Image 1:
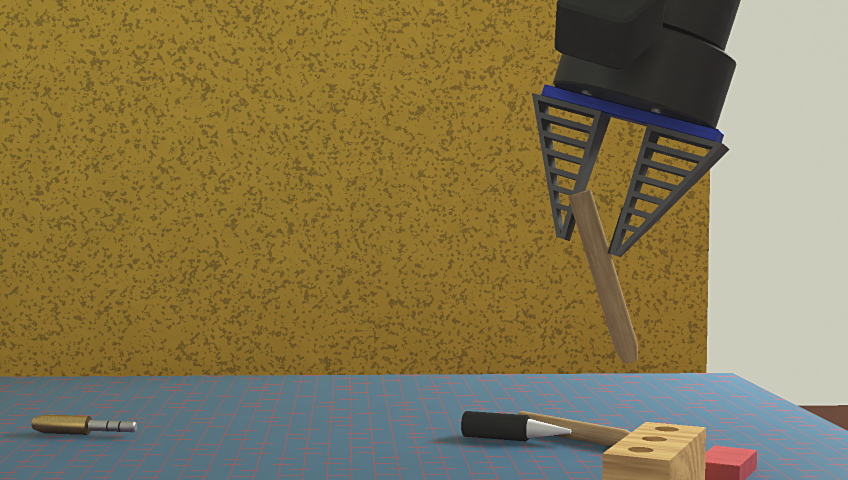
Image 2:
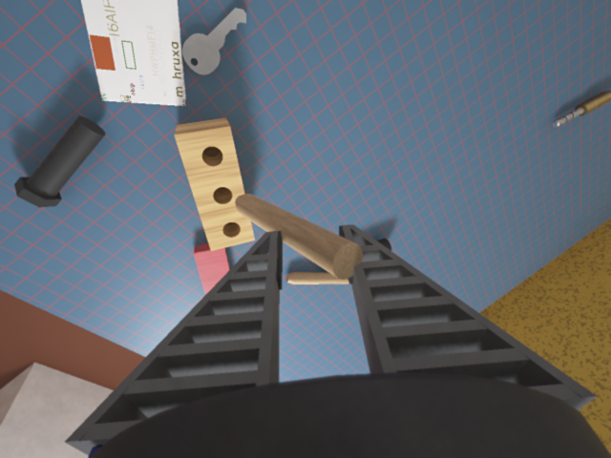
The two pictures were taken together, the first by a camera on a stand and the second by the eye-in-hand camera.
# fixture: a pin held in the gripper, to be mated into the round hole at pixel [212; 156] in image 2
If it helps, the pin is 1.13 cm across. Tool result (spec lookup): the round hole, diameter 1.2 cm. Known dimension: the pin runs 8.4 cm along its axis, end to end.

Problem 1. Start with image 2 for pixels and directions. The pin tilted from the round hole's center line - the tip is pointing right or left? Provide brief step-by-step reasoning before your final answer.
Tip at (241, 201)
50 mm back along its center line: (289, 228)
If it were straight, that would be at (258, 254)
The difference has a component of 36.1 px right
At about 2.64 px/mm, that's 36.1 / 2.64 = 13.7 mm
Its rear end leans asin(13.7 / 50) = 16° that way, so its tip points left
Answer: Left
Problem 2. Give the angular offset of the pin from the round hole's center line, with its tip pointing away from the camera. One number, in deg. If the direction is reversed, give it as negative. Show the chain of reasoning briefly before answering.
Tip at (241, 201)
50 mm back along its center line: (289, 228)
If it were straight, that would be at (258, 254)
The difference has a component of 14.1 px closer to the camera
At about 2.21 px/mm, that's 14.1 / 2.21 = 6.4 mm
Its rear end leans asin(6.4 / 50) = 7° that way, so its tip points farther from the camera
Answer: +7
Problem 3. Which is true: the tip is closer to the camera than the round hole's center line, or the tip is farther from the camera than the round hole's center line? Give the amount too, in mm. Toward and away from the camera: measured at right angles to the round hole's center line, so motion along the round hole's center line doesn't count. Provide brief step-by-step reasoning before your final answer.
Image 2: tip at (241, 201), round hole at (212, 156)
Image 1: tip at (630, 361), round hole at (640, 449)
Let g be the gap along the axis, d the offset away from image 2's camera, and s the offset to the right in image 2
s ≈ 9.4 mm
In image 2 it looks 23.9 mm out along the axis: 0.26 g + 0.96 d - 0.09 s = 23.9
In image 1 it looks 41.5 mm out along the axis: 0.98 g + 0.21 d + 0.05 s = 41.5
Solving: g = 38.6 mm, d = 15.3 mm
Answer: Farther, 15.3 mm
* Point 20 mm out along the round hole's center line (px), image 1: (641, 407)
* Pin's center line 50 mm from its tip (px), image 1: (600, 261)
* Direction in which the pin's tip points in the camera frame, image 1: [0.30, 0.95, 0.05]
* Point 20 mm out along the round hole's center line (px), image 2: (214, 166)
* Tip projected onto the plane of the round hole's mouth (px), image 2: (234, 177)
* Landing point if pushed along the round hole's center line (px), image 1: (629, 441)
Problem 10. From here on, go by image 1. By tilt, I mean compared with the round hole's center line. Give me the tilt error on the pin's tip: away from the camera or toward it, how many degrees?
Away from the camera, 3°
